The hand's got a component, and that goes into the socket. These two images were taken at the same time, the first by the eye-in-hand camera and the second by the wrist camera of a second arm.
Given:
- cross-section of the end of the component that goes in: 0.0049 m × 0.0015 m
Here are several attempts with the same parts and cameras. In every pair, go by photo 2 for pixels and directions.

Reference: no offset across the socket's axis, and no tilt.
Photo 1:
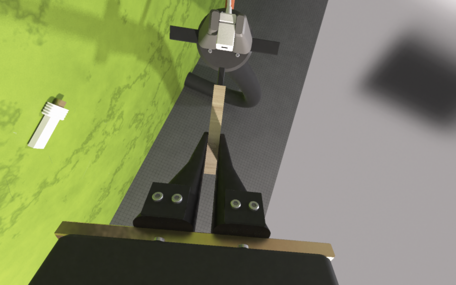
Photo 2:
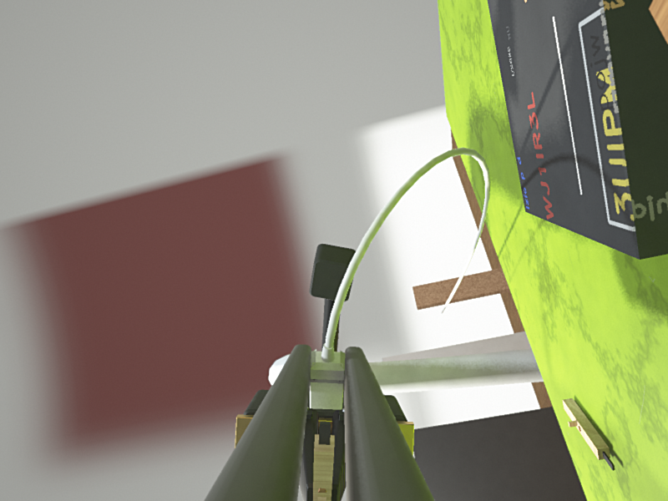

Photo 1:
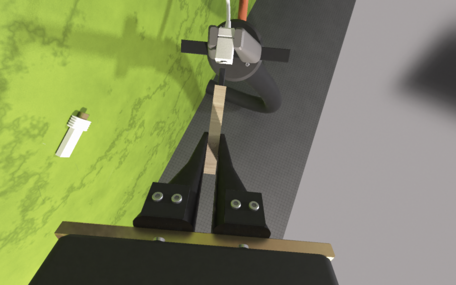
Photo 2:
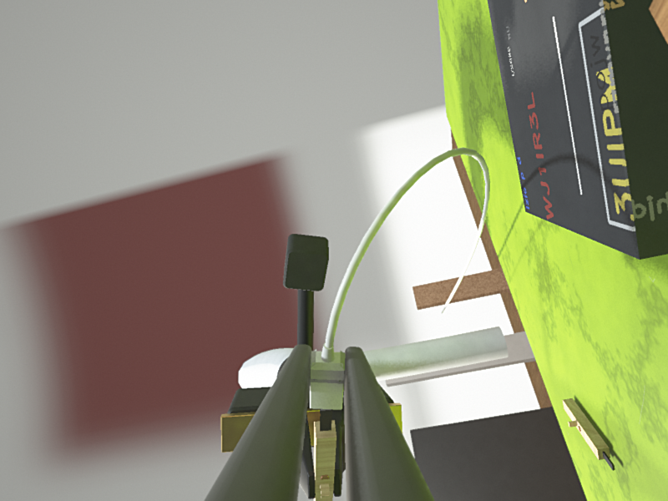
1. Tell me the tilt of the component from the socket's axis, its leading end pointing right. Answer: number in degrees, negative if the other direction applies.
0

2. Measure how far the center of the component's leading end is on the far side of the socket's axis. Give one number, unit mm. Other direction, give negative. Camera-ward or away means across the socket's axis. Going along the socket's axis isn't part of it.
0

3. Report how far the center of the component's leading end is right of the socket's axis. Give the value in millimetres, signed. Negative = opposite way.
0
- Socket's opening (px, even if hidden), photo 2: (326, 399)
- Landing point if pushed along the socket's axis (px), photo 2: (326, 399)
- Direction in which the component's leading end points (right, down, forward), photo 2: [0.03, -0.81, -0.59]
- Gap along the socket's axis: 5 mm

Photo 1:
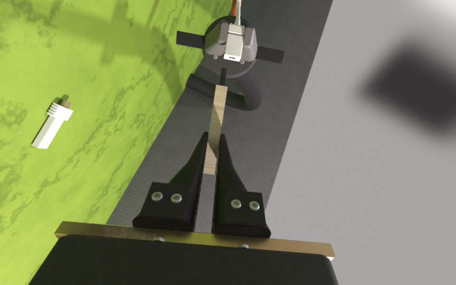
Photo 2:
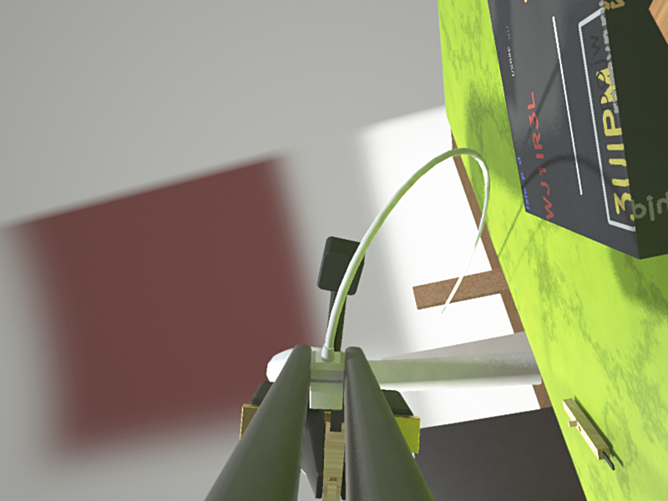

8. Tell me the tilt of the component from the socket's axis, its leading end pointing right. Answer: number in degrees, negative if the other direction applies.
0

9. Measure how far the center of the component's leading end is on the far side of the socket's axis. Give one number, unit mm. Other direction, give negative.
3

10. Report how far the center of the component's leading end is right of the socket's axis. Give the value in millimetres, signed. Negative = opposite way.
4
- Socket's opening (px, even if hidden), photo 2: (326, 399)
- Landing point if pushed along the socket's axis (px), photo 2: (337, 394)
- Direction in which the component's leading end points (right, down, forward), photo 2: [0.04, -0.82, -0.57]
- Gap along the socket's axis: 10 mm

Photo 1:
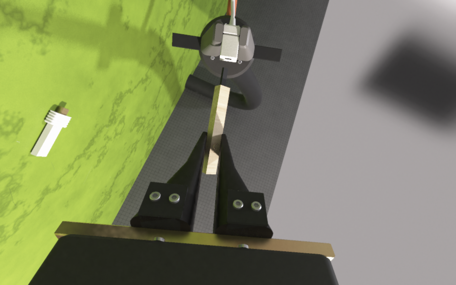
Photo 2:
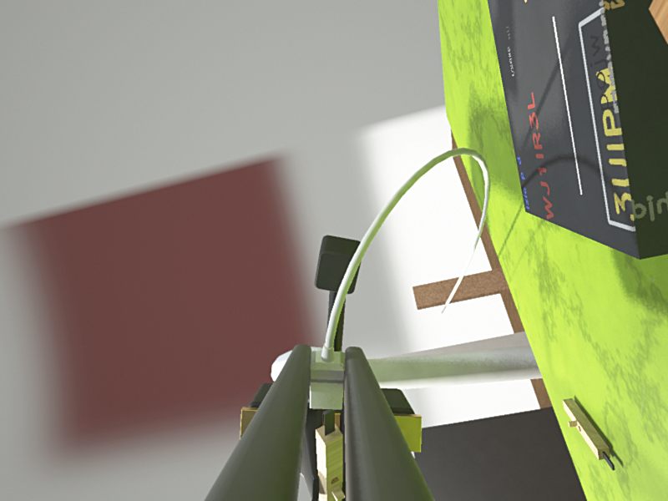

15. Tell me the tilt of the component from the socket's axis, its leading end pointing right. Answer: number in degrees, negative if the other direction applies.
-3

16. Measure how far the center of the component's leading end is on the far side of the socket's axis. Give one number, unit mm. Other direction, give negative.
0

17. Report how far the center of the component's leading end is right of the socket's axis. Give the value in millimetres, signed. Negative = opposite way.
1
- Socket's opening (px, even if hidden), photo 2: (326, 399)
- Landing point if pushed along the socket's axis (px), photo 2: (329, 399)
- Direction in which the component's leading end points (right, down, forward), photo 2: [-0.01, -0.82, -0.57]
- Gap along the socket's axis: 7 mm

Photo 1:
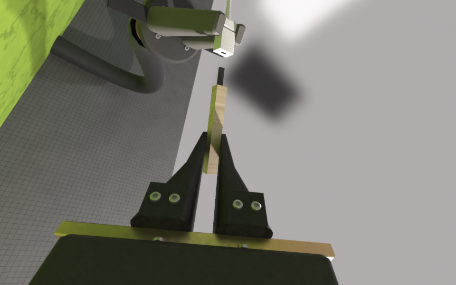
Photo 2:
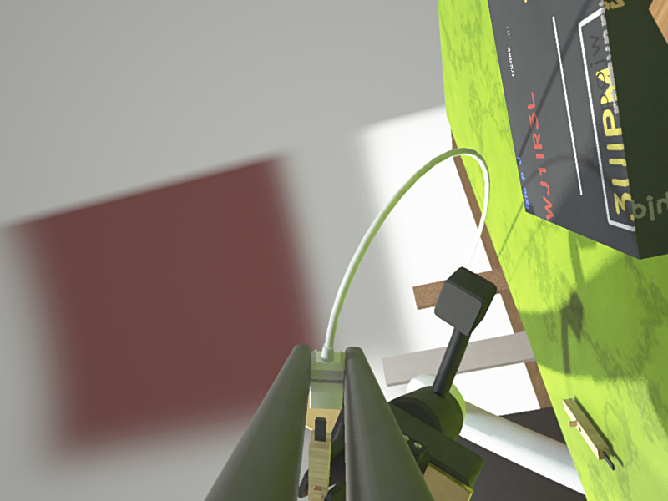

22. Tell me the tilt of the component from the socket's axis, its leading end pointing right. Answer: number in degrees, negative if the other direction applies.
0

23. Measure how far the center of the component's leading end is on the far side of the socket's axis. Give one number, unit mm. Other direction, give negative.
-2

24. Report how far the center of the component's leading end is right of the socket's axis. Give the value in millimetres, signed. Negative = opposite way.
-2
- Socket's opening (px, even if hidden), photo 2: (326, 399)
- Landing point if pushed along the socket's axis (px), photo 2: (321, 403)
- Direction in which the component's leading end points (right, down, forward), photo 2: [0.04, -0.82, -0.57]
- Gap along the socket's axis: 10 mm

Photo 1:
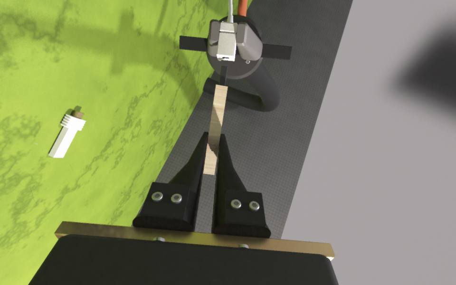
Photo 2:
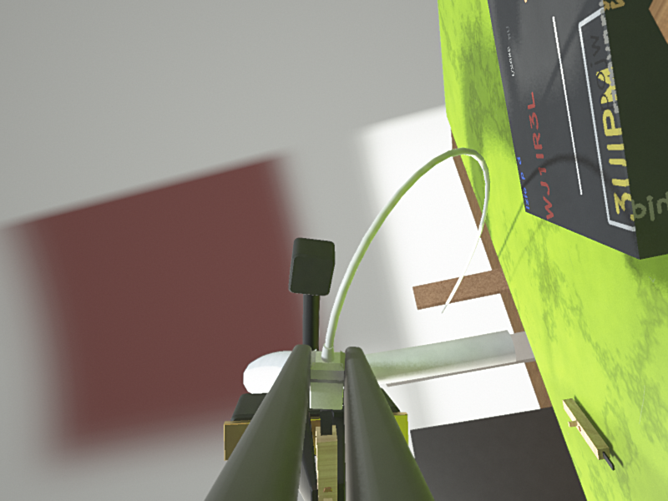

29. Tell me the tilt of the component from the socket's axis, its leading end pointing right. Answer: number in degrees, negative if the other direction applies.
-2

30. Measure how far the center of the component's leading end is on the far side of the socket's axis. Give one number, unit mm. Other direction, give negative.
0

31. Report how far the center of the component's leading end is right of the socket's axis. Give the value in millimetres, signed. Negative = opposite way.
0
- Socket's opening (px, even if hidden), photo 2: (326, 399)
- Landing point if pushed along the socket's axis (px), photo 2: (326, 399)
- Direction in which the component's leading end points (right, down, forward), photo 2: [0.00, -0.88, -0.48]
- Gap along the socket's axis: 6 mm
